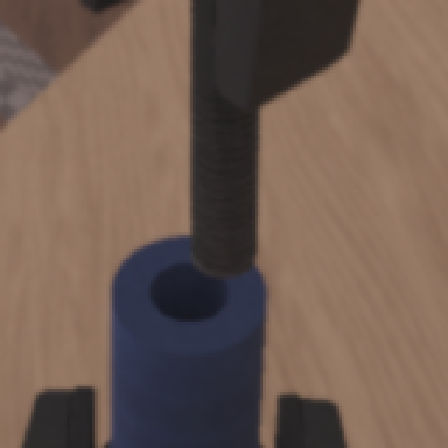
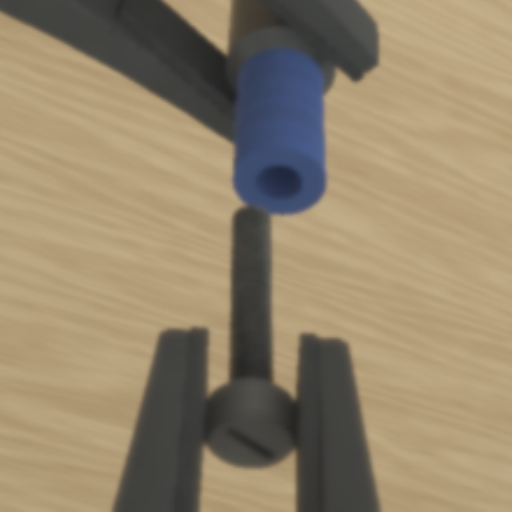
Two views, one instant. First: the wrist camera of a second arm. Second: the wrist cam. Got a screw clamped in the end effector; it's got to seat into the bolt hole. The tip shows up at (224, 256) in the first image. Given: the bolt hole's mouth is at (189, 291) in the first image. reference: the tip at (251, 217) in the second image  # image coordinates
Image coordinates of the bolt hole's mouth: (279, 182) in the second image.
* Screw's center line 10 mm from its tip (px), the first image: (225, 115)
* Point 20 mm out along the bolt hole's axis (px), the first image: (195, 16)
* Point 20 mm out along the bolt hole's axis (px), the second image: (276, 357)
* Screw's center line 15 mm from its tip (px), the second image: (251, 353)
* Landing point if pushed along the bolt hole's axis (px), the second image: (253, 182)
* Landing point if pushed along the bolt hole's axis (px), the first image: (221, 315)

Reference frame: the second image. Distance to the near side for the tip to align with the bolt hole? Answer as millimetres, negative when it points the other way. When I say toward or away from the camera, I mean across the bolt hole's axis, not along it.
0.2

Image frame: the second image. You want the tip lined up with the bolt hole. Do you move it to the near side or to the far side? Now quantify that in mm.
0.2 mm to the near side

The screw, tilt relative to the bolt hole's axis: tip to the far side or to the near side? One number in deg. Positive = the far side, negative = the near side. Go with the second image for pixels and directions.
0

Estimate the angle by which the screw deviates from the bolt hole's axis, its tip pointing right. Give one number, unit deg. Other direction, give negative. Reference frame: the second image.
-2

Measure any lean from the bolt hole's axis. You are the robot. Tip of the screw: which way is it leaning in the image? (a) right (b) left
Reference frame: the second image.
b

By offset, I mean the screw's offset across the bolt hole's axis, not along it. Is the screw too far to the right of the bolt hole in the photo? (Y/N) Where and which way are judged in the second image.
N

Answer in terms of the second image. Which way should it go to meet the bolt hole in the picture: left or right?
Right

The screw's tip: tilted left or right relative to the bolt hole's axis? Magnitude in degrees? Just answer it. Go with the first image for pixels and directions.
1° right
